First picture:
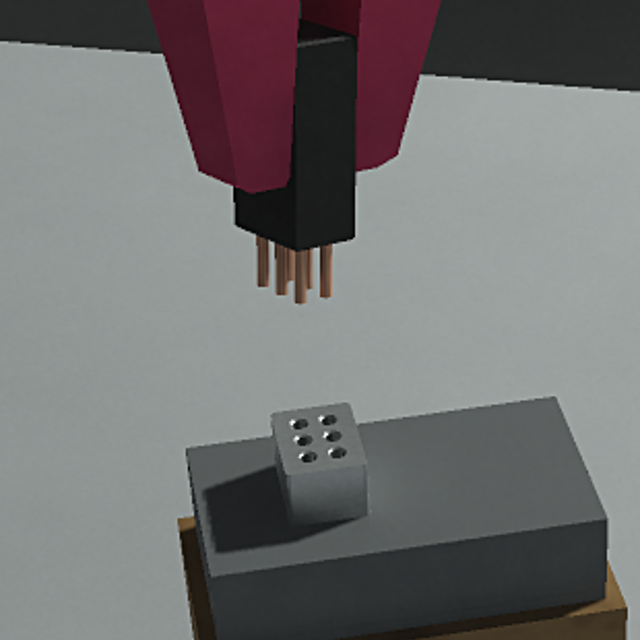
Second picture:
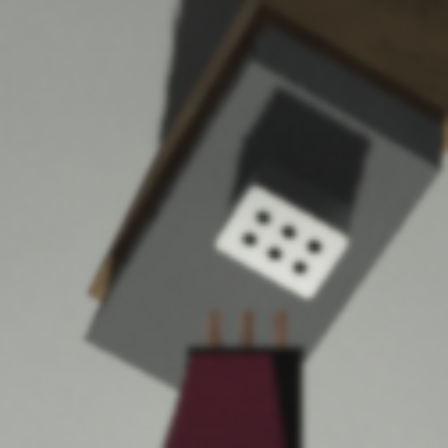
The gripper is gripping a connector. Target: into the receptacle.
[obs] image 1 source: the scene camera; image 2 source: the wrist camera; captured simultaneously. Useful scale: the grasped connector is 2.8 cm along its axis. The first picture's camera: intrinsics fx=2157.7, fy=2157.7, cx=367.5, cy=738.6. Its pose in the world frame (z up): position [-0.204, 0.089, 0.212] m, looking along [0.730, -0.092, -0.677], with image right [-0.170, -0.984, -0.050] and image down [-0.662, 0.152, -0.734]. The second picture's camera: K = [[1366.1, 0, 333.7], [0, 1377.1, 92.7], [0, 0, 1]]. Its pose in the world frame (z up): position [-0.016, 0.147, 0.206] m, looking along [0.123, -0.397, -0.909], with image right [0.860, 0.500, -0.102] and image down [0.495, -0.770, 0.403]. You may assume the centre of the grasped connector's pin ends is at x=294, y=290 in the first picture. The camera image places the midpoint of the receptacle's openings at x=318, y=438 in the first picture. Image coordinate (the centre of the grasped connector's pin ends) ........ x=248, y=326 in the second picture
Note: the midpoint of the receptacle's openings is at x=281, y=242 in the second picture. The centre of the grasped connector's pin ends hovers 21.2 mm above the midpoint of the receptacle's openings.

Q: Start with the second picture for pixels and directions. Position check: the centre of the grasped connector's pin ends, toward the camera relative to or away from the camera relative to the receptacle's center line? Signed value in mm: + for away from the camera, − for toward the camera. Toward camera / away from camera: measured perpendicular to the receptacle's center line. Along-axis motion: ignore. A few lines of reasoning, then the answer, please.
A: The second picture: tip at x=248, y=326, receptacle at x=281, y=242
The first picture: tip at x=294, y=290, receptacle at x=318, y=438
Let g be the gap along the axis, d the offset away from the second picture's camera, and s the offset to the right in the second picture
s ≈ -1.1 mm
In the second picture it looks 9.3 mm out along the axis: 0.52 g + 0.86 d + 0.01 s = 9.3
In the first picture it looks 16.4 mm out along the axis: 0.82 g + 0.21 d + 0.53 s = 16.4
Solving: g = 21.2 mm, d = -2.0 mm
Answer: -2.0
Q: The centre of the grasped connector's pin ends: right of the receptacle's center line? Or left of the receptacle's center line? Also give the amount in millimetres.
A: left, 1.1 mm
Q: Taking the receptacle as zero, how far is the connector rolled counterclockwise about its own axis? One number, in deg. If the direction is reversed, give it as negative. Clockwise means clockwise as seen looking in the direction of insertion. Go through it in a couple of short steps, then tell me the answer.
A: Across its tip, its midline runs from x=210, y=326 to x=285, y=326
Matched to the receptacle, that would run from x=214, y=313 to x=281, y=340
So it's rolled about 29° counterclockwise
Answer: 29
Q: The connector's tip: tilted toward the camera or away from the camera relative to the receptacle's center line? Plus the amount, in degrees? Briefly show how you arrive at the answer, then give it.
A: If it were straight, the connector would be seen about 35° from end-on
It's seen about 44° from end-on
Its tail end leans 44 - 35 = 9° away from the camera, so its tip points toward the camera
Answer: toward, 9°
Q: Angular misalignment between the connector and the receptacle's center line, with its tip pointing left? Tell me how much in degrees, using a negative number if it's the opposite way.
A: 10
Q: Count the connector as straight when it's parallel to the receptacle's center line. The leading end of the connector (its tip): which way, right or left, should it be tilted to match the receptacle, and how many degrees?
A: Right, 10°
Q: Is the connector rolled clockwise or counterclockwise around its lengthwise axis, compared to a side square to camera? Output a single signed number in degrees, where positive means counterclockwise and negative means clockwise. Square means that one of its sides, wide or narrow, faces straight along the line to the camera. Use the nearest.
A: 3
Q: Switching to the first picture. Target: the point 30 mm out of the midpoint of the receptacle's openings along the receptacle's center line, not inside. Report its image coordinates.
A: x=300, y=210
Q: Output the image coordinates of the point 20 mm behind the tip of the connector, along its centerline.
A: x=293, y=109
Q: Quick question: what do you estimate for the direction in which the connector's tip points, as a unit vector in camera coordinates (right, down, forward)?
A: [-0.01, 0.86, 0.51]
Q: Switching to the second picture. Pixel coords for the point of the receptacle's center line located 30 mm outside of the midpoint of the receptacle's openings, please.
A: x=240, y=395
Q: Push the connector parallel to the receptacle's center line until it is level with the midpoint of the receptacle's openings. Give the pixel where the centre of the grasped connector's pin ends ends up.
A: x=276, y=226
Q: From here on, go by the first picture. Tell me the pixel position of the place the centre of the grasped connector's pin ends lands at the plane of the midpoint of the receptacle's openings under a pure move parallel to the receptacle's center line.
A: x=307, y=447
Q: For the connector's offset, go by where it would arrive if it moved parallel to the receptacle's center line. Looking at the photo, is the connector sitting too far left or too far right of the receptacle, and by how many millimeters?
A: Too far left, 1.4 mm
